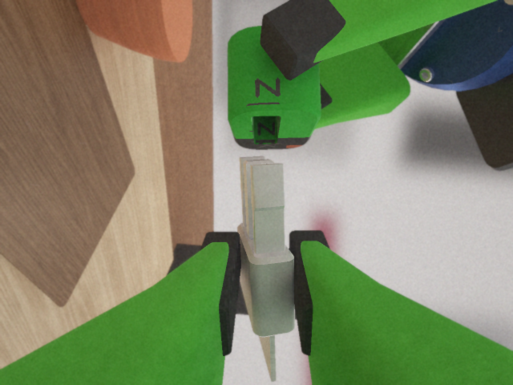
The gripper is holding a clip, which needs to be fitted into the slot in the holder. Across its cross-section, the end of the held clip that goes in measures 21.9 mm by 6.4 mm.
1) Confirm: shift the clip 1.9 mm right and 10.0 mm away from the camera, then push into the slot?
Not yet. Swing the clip's back end 19° toward the camera, pivoting on its leading end. Roll it 11° counterclockwise, as seen from its back end. Then make that move, and guide it straight in.
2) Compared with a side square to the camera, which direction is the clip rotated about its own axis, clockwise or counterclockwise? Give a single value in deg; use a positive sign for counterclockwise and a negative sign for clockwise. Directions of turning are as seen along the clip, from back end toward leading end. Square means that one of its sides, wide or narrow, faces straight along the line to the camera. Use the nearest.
-11
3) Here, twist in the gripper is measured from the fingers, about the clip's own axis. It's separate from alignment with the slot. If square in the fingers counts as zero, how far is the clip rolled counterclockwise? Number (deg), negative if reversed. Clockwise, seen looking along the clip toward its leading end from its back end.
-12
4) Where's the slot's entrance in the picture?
(265, 132)
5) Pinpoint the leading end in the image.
(258, 160)
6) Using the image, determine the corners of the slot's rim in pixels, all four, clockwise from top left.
(250, 116), (281, 115), (277, 143), (254, 144)
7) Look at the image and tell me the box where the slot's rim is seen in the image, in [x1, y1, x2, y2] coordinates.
[250, 115, 281, 144]
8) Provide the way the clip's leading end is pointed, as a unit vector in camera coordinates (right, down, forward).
[-0.04, -0.98, -0.21]
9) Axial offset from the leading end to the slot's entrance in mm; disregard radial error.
10.0 mm
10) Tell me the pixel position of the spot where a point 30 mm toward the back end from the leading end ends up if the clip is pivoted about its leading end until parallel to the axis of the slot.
(260, 296)
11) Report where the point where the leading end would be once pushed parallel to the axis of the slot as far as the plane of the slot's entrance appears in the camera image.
(257, 118)
